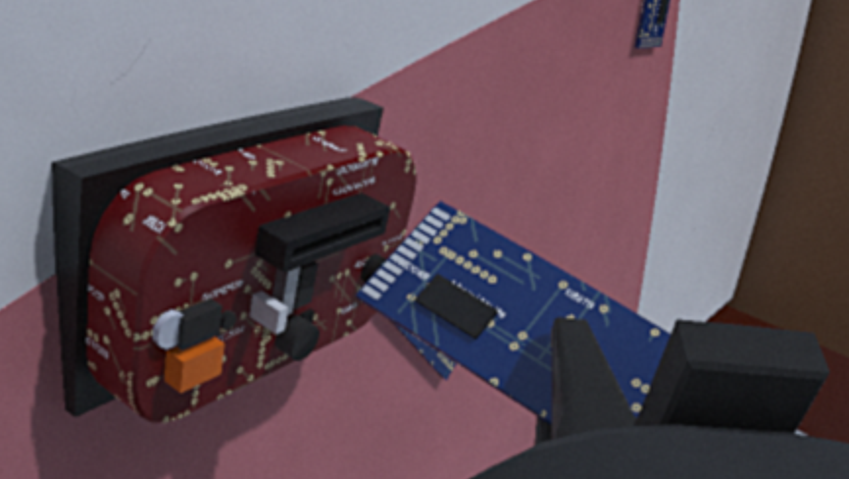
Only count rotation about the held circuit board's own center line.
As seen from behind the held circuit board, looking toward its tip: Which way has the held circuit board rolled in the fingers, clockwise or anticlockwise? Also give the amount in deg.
23° anticlockwise
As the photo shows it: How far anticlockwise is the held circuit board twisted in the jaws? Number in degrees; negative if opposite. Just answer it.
23
